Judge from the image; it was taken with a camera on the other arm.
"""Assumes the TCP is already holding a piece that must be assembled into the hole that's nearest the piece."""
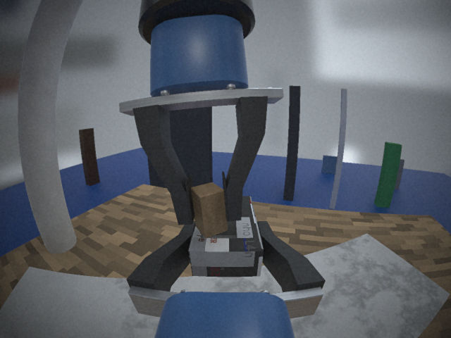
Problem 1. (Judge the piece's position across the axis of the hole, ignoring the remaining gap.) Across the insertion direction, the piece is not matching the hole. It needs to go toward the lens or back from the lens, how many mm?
Back from the lens, 5.6 mm.
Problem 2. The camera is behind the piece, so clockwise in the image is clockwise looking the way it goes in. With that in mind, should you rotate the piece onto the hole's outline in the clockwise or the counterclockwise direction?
Rotate it in the clockwise direction.
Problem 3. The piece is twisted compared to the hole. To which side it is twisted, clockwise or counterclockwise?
Counterclockwise
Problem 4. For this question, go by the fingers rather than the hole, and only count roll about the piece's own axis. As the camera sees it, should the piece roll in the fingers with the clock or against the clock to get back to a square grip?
with the clock
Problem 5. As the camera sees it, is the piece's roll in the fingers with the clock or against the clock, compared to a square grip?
against the clock
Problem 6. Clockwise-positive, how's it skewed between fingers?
-27°
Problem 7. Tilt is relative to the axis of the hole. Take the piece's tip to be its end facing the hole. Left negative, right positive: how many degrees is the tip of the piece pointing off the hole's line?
3°
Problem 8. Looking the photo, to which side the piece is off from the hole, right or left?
Left
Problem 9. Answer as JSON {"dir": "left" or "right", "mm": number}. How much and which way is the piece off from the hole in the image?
{"dir": "left", "mm": 5.4}
